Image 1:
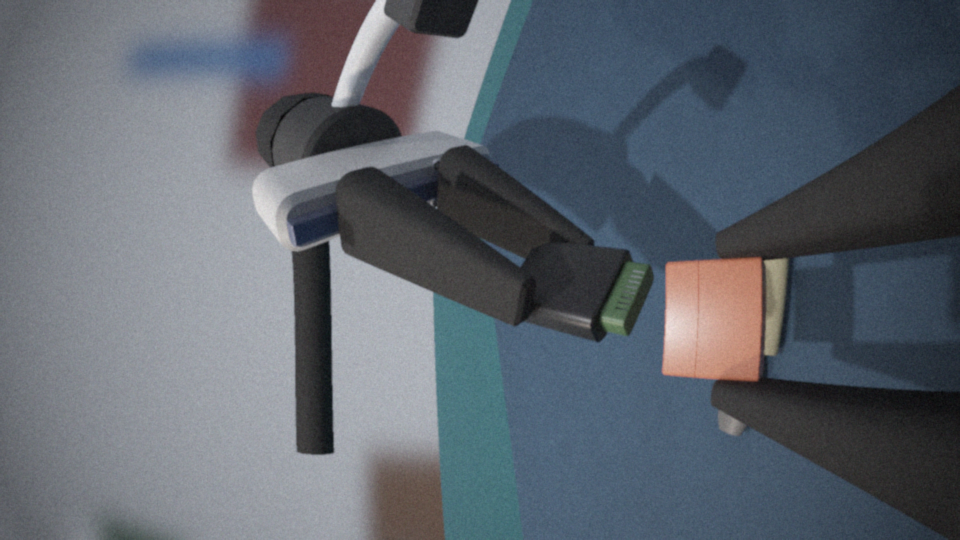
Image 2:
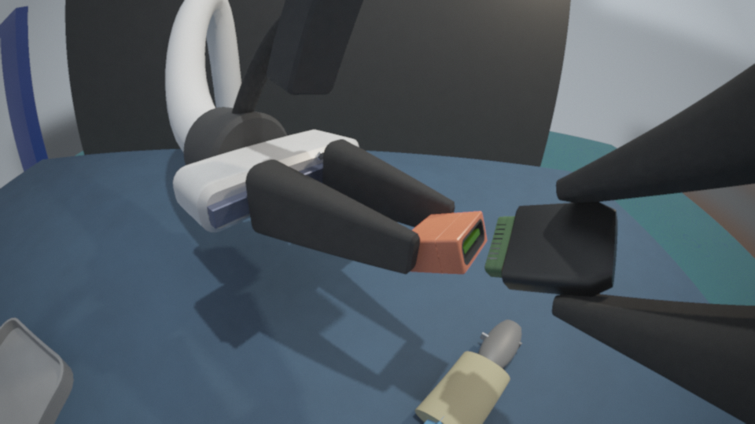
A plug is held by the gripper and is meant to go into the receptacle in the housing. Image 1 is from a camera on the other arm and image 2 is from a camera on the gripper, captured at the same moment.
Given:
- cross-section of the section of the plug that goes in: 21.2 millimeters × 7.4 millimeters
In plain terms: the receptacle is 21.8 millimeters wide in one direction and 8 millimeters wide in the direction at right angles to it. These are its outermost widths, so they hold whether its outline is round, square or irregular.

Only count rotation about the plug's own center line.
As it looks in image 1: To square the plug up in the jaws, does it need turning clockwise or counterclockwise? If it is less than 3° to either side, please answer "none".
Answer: Clockwise
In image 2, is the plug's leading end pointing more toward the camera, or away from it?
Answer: Away
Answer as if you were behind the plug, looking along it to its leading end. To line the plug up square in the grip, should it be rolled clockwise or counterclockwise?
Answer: Counterclockwise
